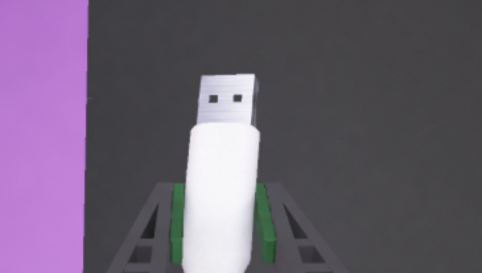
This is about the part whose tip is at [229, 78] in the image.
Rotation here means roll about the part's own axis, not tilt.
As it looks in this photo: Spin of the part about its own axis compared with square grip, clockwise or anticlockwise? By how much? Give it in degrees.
15° anticlockwise
